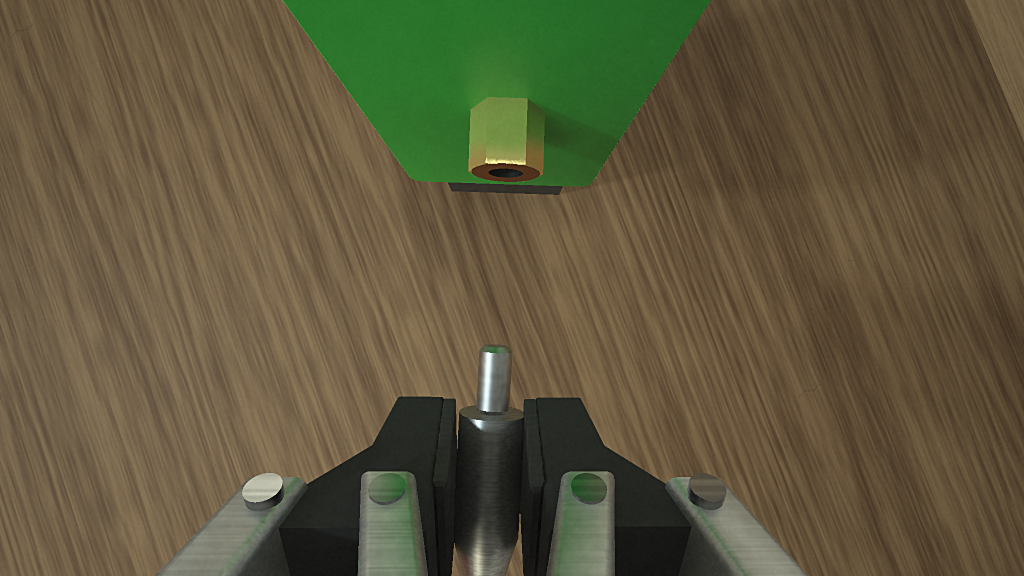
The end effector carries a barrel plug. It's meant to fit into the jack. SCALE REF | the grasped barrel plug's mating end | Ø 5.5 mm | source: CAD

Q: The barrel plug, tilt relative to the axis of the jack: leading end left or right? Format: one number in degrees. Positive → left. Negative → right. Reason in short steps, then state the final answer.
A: Leading end at x=496, y=345
30 mm back along its center line: x=486, y=527
If it were straight, that would be at x=489, y=532
The difference has a component of 4.0 px left
At about 6.14 px/mm, that's 4.0 / 6.14 = 0.7 mm
Its tail end leans asin(0.7 / 30) = 1° that way, so its leading end points right
So: -1

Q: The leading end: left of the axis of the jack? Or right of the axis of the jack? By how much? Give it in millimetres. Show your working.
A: Leading end at x=496, y=345, jack at x=505, y=173
Gap along the axis ≈ 29.7 mm
Pushed straight in, it lands at x=502, y=166
Its miss has a component of 3.8 px left
Scale that way ≈ 5.88 px/mm
Offset = 3.8 / 5.88 = 0.6 mm
So: Left, 0.6 mm

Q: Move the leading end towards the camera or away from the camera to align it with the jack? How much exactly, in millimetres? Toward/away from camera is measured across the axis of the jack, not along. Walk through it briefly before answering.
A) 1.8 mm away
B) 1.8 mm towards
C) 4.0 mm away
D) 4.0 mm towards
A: Leading end at x=496, y=345, jack at x=505, y=173
Gap along the axis ≈ 29.7 mm
Pushed straight in, it lands at x=502, y=166
Its miss has a component of 6.3 px towards the camera
Scale that way ≈ 1.59 px/mm
Offset = 6.3 / 1.59 = 4.0 mm
So: C

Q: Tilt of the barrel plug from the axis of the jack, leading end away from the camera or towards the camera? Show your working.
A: Leading end at x=496, y=345
30 mm back along its center line: x=486, y=527
If it were straight, that would be at x=489, y=532
The difference has a component of 4.9 px away from the camera
At about 2.54 px/mm, that's 4.9 / 2.54 = 1.9 mm
Its tail end leans asin(1.9 / 30) = 4° that way, so its leading end points towards the camera
So: Towards

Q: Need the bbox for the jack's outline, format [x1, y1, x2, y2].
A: [488, 168, 522, 177]

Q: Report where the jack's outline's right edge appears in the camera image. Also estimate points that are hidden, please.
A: x=522, y=173

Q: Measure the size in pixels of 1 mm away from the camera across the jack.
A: 1.5

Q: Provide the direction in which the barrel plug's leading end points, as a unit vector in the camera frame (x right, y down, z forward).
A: [0.06, -1.00, -0.02]
